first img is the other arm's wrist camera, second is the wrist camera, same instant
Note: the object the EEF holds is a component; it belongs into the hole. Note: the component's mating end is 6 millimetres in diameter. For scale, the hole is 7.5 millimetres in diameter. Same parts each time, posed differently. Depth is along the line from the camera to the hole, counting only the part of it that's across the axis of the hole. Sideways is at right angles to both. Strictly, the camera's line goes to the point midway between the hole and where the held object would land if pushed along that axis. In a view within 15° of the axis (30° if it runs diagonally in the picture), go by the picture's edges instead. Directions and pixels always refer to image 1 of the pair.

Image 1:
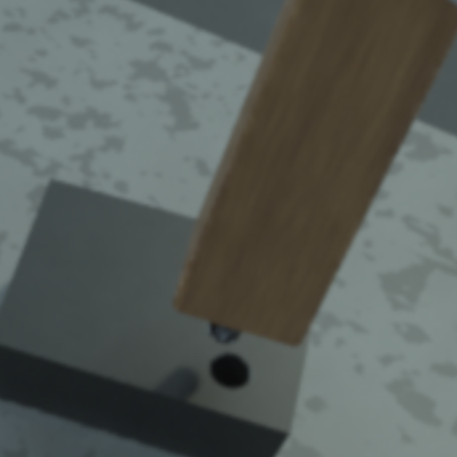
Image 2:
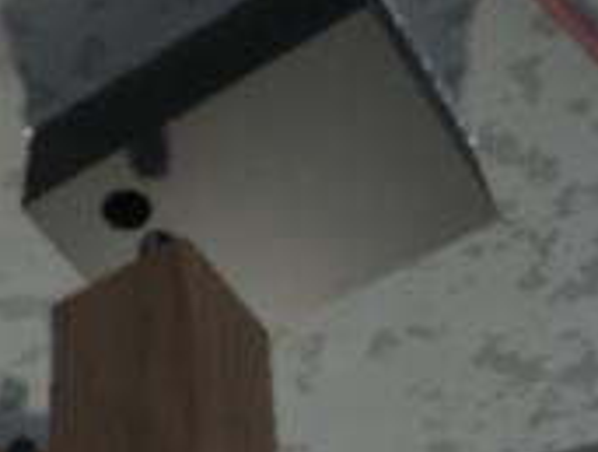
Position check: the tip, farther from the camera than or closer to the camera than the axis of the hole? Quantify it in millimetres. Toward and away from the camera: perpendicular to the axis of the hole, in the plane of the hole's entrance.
2 mm farther
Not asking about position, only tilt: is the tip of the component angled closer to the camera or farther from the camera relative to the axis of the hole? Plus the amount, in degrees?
2° closer
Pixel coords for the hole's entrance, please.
(230, 370)

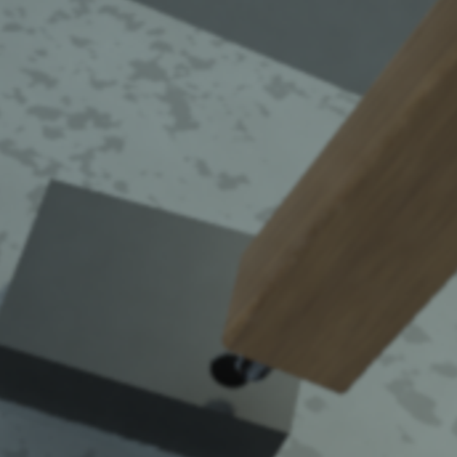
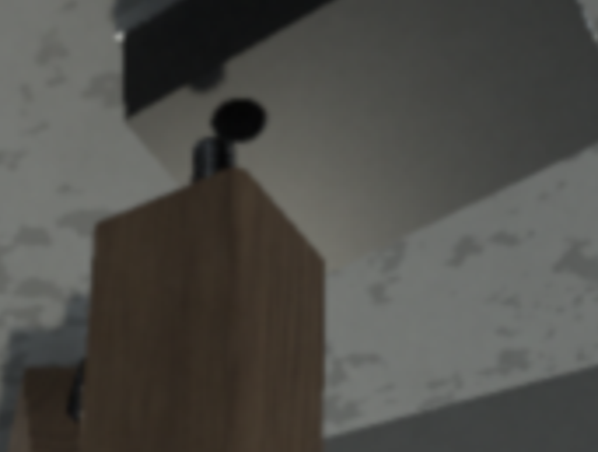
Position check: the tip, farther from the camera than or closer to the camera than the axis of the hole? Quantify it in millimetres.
2 mm closer
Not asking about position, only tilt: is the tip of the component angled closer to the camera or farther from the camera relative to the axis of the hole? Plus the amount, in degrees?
6° closer
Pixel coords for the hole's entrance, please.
(230, 370)

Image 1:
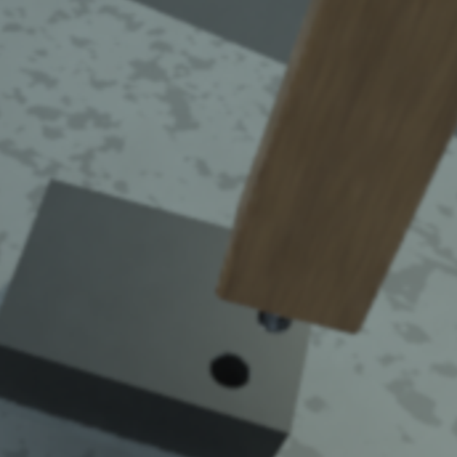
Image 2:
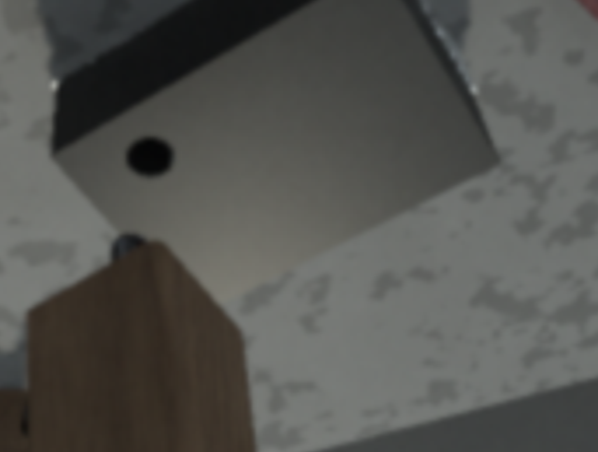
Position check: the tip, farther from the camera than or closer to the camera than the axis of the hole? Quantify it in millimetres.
1 mm closer
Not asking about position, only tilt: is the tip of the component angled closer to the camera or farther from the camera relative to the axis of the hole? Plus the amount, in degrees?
1° closer
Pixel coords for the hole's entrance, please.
(230, 370)

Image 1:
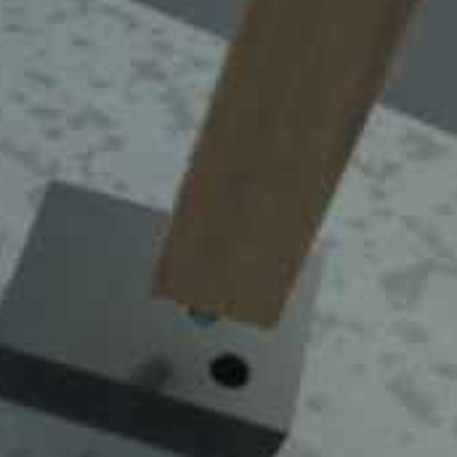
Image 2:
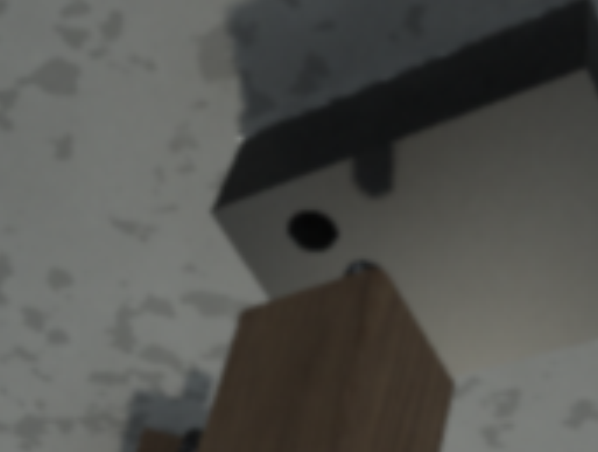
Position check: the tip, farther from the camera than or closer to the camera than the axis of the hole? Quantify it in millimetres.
4 mm farther
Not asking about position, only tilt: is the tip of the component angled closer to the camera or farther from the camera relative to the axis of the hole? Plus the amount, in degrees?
0°
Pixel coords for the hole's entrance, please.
(230, 370)
